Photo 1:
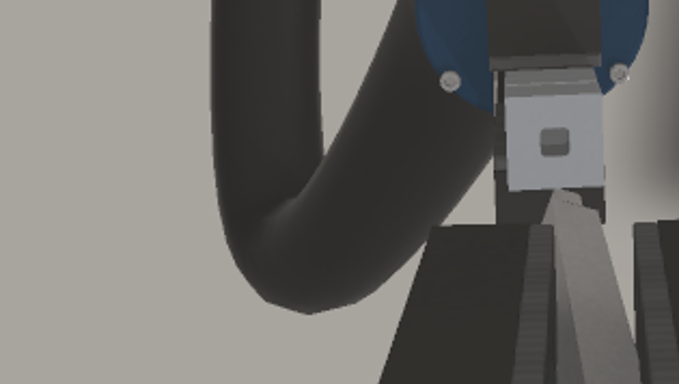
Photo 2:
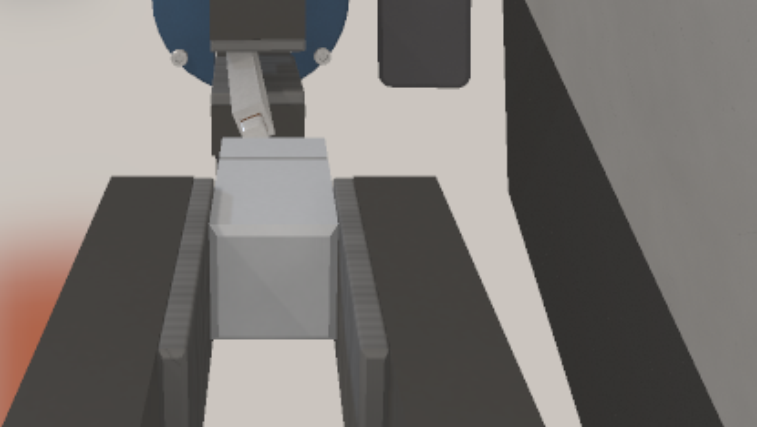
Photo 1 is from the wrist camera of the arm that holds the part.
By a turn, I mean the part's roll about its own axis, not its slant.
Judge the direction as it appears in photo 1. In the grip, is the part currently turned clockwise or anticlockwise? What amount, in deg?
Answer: 21 degrees clockwise
